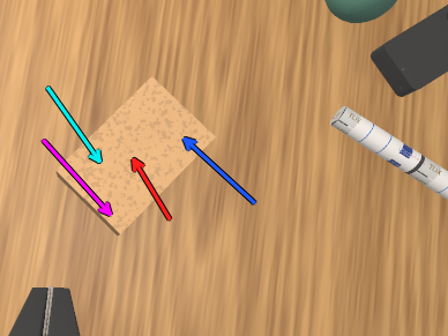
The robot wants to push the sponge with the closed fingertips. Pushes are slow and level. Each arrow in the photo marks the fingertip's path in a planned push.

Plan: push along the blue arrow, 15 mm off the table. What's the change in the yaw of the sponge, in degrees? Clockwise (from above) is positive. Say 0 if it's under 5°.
-16
